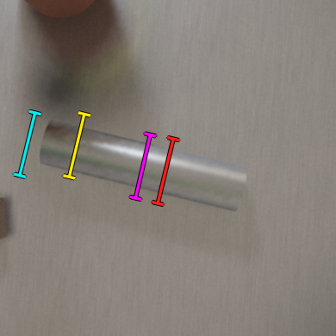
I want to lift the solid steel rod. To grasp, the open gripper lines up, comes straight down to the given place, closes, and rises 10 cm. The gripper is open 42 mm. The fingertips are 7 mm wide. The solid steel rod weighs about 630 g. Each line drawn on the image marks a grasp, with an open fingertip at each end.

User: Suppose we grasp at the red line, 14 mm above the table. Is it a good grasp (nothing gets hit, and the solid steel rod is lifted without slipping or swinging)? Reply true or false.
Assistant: true
